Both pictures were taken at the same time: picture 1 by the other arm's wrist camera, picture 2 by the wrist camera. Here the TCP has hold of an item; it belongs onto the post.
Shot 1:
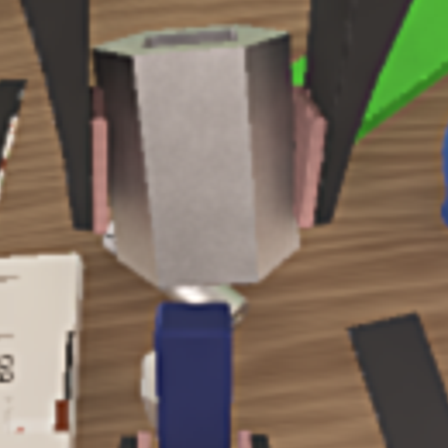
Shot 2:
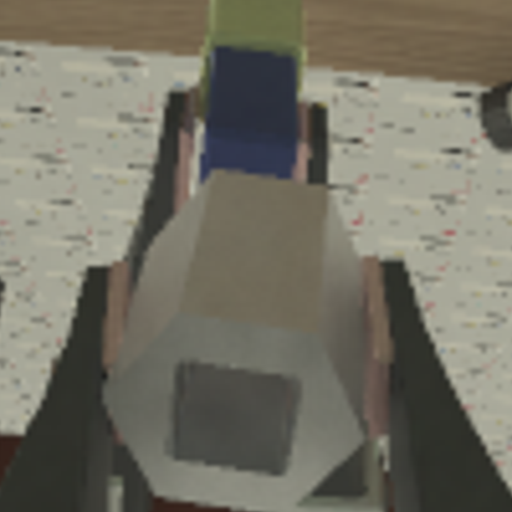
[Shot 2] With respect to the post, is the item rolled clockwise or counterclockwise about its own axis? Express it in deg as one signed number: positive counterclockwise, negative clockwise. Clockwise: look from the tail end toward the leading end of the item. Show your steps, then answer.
Across its leading end, its midline runs from (156, 245) to (361, 277)
Matched to the post, that would run from (156, 245) to (361, 277)
So it's rolled about 0°
So: 0
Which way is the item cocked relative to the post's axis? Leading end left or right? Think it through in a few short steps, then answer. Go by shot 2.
Leading end at (258, 261)
30 mm back along its center line: (236, 400)
If it were straight, that would be at (255, 402)
The difference has a component of 19.7 px left
At about 9.44 px/mm, that's 19.7 / 9.44 = 2.1 mm
Its tail end leans asin(2.1 / 30) = 4° that way, so its leading end points right
So: right
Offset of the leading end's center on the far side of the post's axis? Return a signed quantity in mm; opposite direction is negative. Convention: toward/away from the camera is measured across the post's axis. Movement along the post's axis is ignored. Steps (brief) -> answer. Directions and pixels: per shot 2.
Shot 2: leading end at (258, 261), post at (246, 178)
Shot 1: leading end at (208, 254), post at (193, 314)
Let g be the gap along the axis, d the offset away from shot 2's camera, and s the offset to the right in shot 2
s ≈ 2.0 mm
In shot 2 it looks 10.4 mm out along the axis: 0.44 g + 0.9 d - 0.01 s = 10.4
In shot 1 it looks 9.2 mm out along the axis: 0.9 g - 0.44 d + 0.04 s = 9.2
Solving: g = 12.7 mm, d = 5.3 mm
So: 5.3
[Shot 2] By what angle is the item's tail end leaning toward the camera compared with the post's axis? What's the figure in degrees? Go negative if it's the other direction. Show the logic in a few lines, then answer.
Leading end at (258, 261)
30 mm back along its center line: (236, 400)
If it were straight, that would be at (255, 402)
The difference has a component of 0.9 px toward the camera
At about 7.6 px/mm, that's 0.9 / 7.6 = 0.1 mm
Its tail end leans asin(0.1 / 30) = 0° that way
So: 0
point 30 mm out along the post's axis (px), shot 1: (191, 137)
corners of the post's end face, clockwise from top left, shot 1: (162, 300), (225, 300), (226, 329), (159, 329)
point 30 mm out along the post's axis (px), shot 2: (241, 296)
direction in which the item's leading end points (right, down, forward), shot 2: [0.08, -0.49, 0.87]
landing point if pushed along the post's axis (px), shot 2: (259, 214)
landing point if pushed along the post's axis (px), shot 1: (208, 328)
